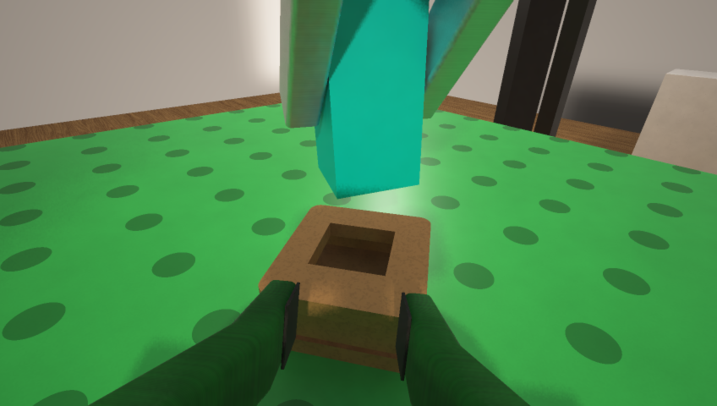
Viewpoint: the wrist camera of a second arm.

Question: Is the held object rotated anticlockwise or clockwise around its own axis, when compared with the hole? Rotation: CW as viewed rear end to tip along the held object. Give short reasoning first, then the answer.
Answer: Across its tip, its midline runs from (326,181) to (401,169)
Matched to the hole, that would run from (327,173) to (405,177)
So it's rolled about 30° anticlockwise
So: Anticlockwise
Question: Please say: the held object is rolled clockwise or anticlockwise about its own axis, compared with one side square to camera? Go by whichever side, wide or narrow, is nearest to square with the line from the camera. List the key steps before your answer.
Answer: Across its tip, its midline runs from (326,181) to (401,169)
Square to the camera, that would run from (325,176) to (405,174)
So it's rolled about 18° anticlockwise
So: Anticlockwise
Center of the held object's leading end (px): (365,175)
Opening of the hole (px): (354,246)
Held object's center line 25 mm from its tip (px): (363,109)
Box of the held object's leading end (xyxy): [318, 156, 419, 199]
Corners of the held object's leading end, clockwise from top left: (318,167), (387,156), (419,184), (337,199)
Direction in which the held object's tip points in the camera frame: [0.03, 0.89, 0.46]
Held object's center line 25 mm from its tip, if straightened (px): (367,109)
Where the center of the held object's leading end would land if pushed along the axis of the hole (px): (363,248)
